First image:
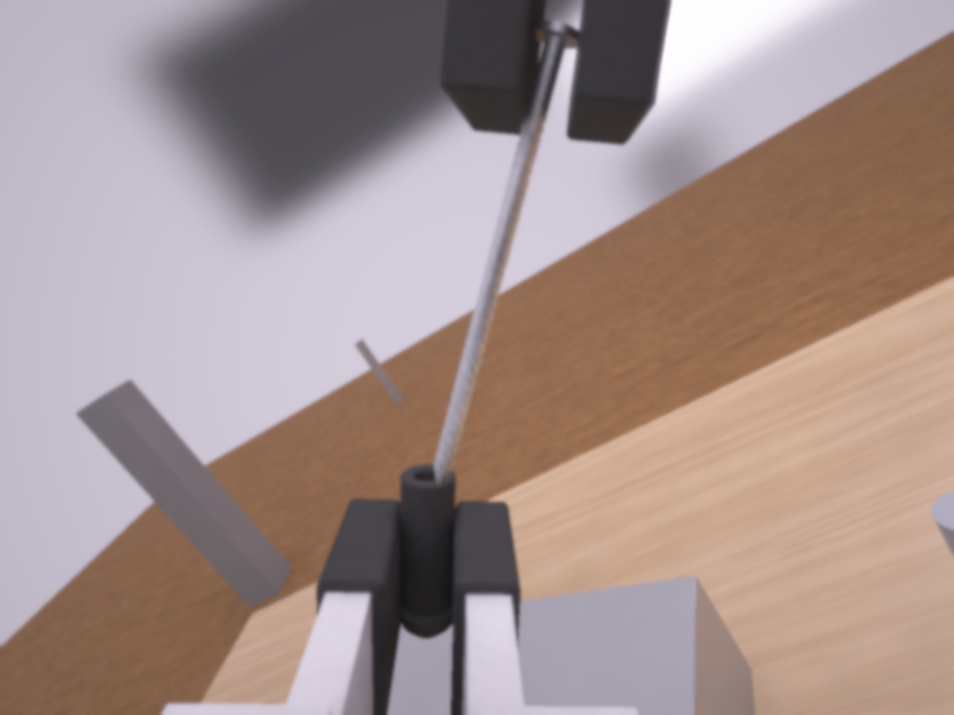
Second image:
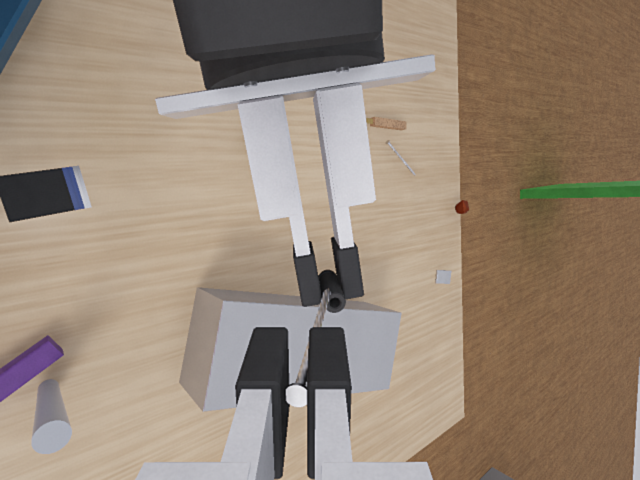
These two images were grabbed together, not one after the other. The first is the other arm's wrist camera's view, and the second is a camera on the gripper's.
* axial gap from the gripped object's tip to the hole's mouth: 1.0 mm
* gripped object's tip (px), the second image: [328, 288]
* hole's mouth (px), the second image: [334, 303]
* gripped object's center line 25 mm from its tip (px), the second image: [319, 319]
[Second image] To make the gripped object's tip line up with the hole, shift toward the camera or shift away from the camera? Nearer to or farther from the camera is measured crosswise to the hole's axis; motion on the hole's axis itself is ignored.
away
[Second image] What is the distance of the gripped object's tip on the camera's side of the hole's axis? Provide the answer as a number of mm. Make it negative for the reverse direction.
7.3
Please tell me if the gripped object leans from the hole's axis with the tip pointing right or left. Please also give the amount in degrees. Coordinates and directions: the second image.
13° right
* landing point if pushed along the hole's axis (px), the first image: [436, 494]
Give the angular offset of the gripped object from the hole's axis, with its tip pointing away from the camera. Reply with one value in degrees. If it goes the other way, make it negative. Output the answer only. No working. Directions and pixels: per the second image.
4
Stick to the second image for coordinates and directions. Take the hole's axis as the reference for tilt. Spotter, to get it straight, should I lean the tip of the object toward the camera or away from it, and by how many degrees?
Toward the camera, 4°
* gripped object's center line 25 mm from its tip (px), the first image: [479, 327]
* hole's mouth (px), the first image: [428, 474]
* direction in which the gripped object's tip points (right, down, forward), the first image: [-0.25, 0.94, 0.23]
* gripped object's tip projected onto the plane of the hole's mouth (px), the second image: [328, 287]
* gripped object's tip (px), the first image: [436, 488]
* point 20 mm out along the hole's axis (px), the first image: [428, 351]
